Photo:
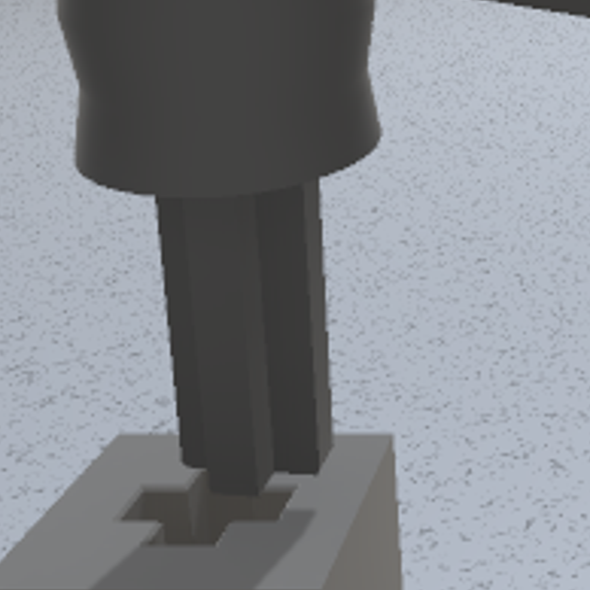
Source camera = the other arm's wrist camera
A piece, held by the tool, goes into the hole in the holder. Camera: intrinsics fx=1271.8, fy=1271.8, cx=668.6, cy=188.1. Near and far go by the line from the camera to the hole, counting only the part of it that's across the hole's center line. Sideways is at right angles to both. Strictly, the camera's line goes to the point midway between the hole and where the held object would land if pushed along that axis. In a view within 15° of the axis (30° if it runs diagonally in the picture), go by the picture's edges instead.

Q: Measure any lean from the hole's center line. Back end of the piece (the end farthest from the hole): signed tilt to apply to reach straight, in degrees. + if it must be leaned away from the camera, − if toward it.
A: 5°

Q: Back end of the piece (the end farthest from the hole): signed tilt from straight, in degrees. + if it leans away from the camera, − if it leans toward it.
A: -5°

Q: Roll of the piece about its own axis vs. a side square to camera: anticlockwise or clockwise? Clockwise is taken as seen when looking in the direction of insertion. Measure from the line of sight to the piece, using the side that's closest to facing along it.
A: Clockwise

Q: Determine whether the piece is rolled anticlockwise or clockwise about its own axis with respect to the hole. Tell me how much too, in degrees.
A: 2° clockwise
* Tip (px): (259, 459)
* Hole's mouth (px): (207, 503)
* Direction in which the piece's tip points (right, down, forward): [-0.04, 0.94, 0.34]
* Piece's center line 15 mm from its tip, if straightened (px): (234, 196)
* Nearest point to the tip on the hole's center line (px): (203, 459)
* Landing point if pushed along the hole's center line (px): (263, 502)
